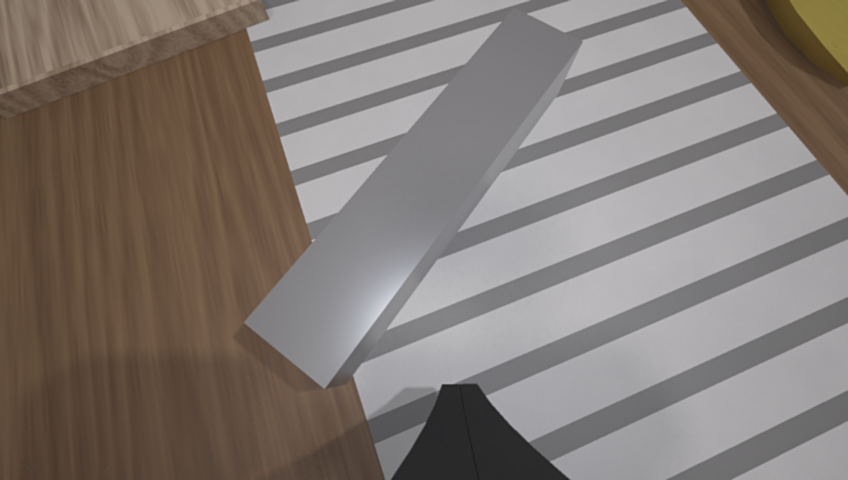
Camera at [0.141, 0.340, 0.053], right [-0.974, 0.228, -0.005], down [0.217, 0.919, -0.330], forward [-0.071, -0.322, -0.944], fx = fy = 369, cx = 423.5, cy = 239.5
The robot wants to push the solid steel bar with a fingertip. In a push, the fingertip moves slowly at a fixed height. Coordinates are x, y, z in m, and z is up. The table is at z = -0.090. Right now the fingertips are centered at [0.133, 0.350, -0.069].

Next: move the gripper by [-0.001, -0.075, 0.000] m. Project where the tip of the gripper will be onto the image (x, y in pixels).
[408, 181]

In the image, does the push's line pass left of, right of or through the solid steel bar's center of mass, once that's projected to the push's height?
Left of it

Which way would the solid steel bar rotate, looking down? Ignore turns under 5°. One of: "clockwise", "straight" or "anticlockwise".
clockwise

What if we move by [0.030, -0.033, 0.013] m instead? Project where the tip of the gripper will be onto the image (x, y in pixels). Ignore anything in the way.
[334, 305]

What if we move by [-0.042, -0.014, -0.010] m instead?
[562, 321]

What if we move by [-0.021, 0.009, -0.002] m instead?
[531, 408]
